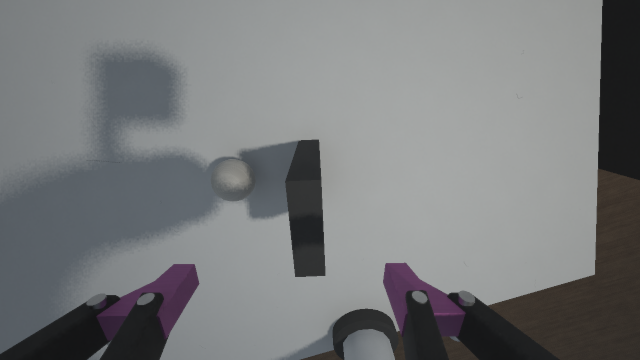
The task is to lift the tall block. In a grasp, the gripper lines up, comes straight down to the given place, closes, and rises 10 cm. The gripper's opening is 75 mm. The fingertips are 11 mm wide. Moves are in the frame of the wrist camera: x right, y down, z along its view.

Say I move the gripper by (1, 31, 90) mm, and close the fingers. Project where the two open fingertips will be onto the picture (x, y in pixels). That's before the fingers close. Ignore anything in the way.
(258, 267) and (353, 266)

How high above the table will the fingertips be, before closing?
88 mm

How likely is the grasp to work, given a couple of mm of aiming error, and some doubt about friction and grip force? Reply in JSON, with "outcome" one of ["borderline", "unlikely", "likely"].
{"outcome": "unlikely"}

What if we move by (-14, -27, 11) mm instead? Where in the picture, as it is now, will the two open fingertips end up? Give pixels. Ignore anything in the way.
(179, 203) and (346, 202)

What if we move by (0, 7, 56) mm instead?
(243, 250) and (360, 249)
